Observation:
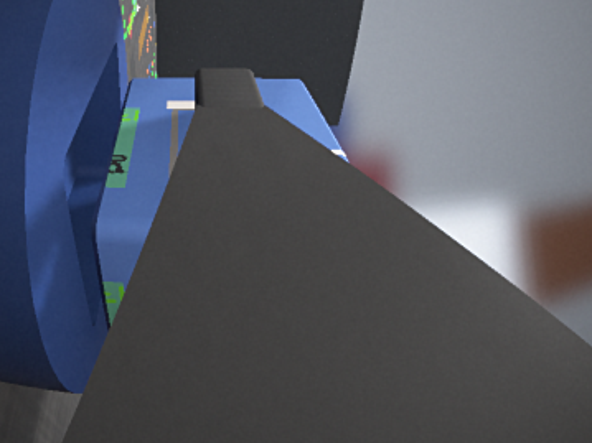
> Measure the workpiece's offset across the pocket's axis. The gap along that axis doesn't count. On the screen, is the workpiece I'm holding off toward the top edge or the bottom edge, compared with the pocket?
bottom
